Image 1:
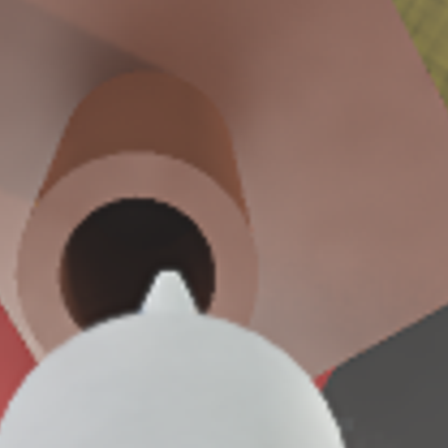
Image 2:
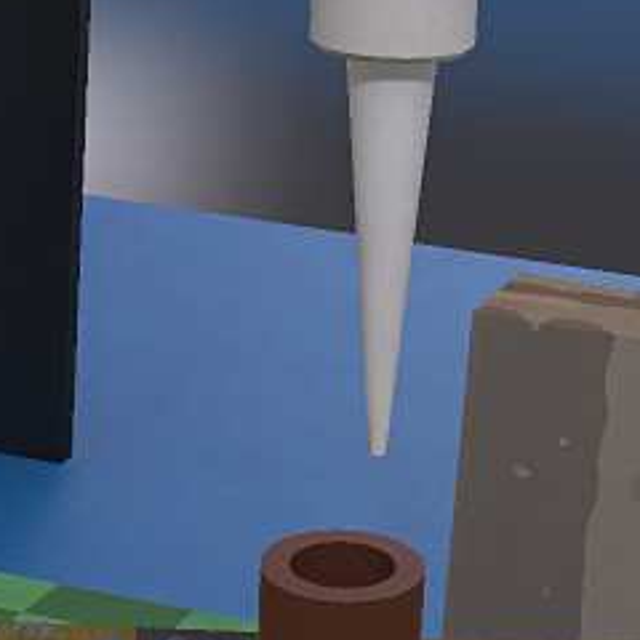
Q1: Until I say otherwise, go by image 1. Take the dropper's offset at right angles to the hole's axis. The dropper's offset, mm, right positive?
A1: 3 mm

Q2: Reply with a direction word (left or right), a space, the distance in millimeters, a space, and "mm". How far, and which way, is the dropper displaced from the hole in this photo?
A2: right 3 mm

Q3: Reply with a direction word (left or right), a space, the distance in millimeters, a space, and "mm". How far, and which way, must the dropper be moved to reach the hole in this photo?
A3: left 3 mm

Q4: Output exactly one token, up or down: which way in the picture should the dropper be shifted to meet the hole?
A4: down
